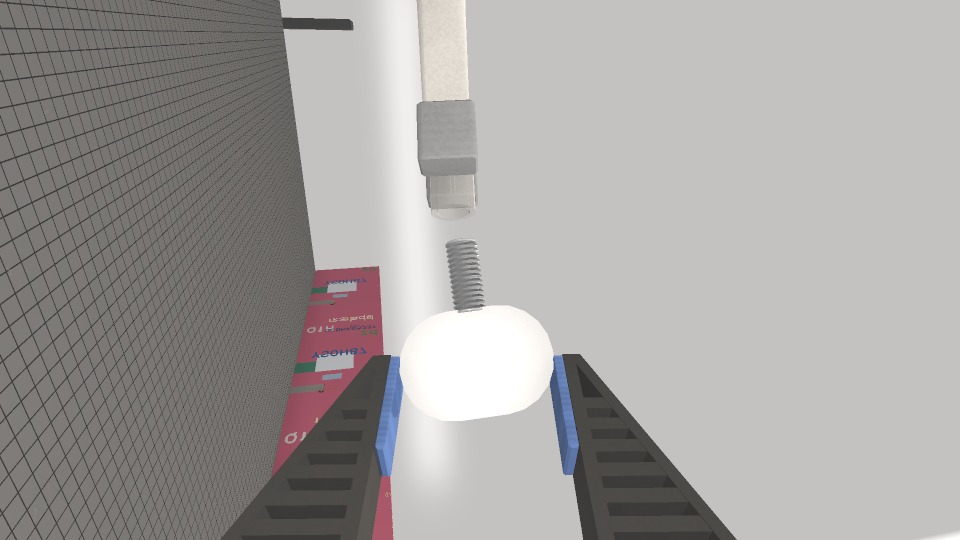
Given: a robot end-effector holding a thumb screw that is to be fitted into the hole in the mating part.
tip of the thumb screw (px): [460, 242]
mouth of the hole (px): [453, 212]
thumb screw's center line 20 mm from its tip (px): [471, 322]
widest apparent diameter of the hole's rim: 33 px
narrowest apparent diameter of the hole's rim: 12 px
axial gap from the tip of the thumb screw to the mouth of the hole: 8 mm
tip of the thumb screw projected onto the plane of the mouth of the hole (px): [459, 211]
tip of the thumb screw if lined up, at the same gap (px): [454, 243]
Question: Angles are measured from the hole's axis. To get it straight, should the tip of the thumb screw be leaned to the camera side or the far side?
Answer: Lean it 4° to the far side.
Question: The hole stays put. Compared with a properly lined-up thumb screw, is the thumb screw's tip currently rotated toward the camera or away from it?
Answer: The tip is rotated 4° toward the camera.
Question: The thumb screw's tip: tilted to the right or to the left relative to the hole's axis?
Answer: left
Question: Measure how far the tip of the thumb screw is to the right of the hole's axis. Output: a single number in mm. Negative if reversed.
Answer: 2
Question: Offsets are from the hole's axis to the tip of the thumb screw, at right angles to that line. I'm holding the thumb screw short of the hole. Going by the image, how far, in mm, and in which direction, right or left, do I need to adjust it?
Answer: 2 mm, left
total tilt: 6 degrees
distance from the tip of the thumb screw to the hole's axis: 2 mm
